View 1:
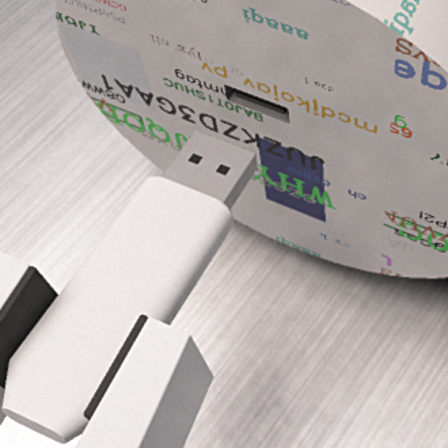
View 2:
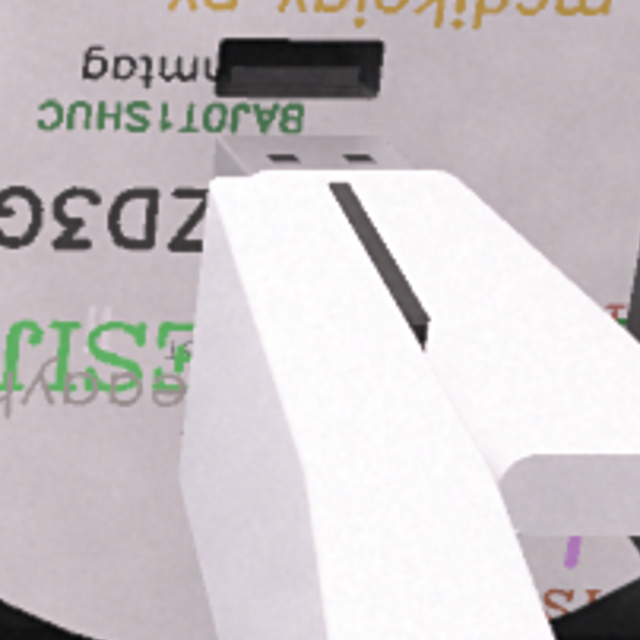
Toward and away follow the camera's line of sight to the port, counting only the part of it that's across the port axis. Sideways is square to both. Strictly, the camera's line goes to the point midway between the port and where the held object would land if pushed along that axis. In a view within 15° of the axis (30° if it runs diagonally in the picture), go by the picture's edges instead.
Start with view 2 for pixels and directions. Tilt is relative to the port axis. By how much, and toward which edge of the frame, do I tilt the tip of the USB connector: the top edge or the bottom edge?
8° toward the top edge

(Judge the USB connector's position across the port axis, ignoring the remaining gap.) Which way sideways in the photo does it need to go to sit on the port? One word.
right

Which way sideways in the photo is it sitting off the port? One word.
left

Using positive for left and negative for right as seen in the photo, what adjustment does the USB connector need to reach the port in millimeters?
-2 mm

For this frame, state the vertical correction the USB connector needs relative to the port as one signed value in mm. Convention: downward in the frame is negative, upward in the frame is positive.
+4 mm

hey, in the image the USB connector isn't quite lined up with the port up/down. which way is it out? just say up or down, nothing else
down
